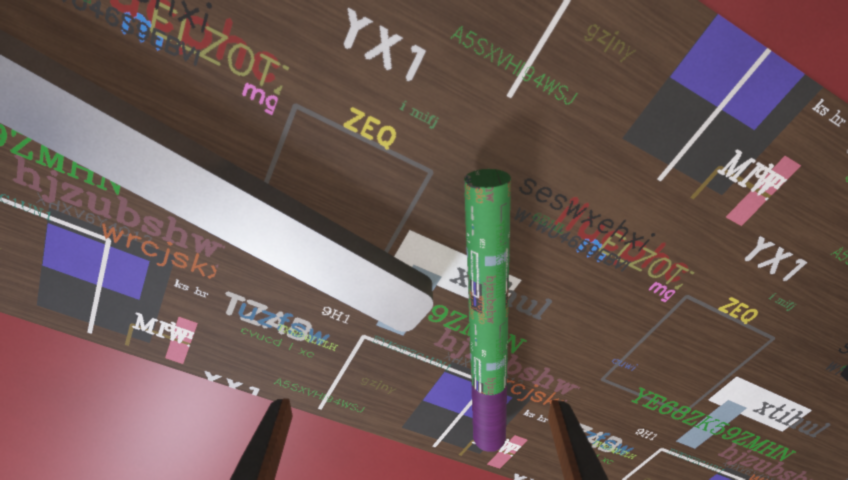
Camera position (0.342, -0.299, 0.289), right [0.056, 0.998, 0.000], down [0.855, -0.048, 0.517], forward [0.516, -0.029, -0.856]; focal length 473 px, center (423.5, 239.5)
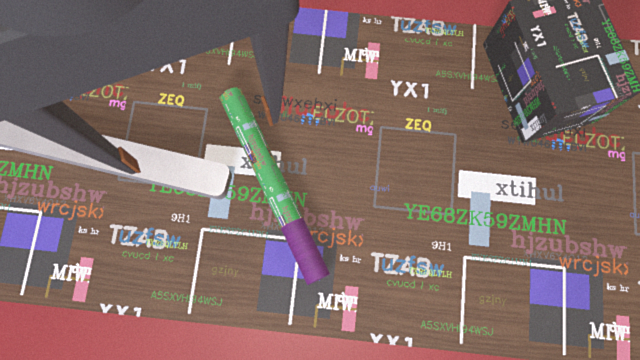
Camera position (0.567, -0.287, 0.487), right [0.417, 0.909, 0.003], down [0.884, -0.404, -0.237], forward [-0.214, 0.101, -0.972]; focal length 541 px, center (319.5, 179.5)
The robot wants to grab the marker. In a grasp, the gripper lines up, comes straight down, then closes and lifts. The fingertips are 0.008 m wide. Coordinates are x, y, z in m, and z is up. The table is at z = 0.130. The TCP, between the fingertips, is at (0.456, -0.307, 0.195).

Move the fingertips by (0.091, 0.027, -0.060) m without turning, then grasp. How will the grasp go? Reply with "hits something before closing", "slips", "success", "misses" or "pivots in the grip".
success

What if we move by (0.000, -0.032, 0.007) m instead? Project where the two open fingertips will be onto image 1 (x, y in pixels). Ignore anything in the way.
(172, 431) and (440, 433)

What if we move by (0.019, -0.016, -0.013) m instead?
(264, 414) and (488, 416)
